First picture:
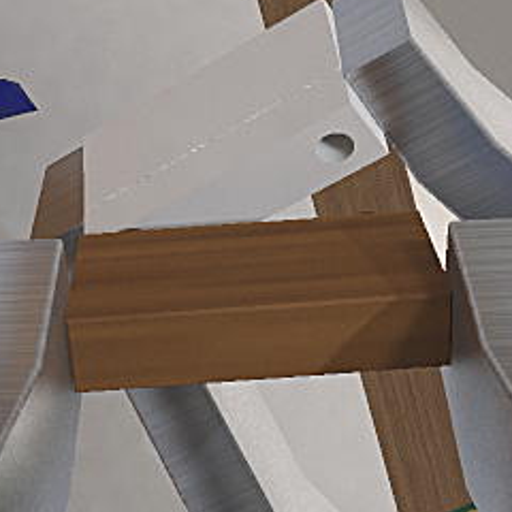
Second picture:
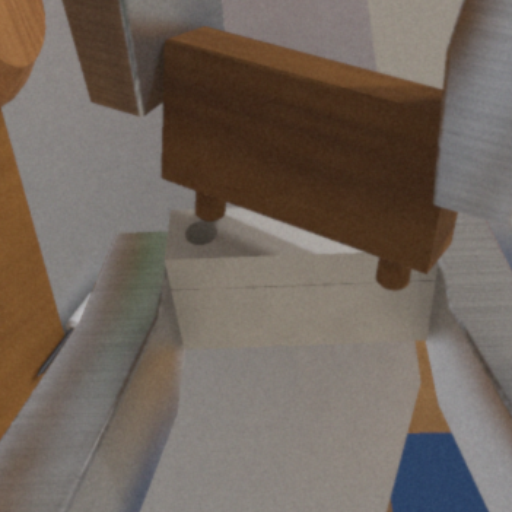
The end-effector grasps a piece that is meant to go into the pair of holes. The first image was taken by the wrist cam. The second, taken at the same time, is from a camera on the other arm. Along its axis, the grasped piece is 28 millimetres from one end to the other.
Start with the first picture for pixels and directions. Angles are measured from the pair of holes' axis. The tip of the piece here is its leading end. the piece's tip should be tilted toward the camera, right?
yes

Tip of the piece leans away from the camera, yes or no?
Yes

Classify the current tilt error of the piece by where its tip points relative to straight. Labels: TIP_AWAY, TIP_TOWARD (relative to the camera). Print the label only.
TIP_AWAY

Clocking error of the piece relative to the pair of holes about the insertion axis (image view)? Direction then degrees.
CW 31 deg

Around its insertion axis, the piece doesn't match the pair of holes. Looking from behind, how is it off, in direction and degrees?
Clockwise by 31°

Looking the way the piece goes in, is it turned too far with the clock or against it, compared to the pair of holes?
With it

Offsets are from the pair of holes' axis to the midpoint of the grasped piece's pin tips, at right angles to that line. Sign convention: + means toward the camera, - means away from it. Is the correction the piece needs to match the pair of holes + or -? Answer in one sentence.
The correction is +.

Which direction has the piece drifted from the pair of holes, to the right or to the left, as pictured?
It has drifted to the right.

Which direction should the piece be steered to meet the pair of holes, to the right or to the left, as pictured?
It should be steered to the left.

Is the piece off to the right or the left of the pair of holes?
It's off to the right.
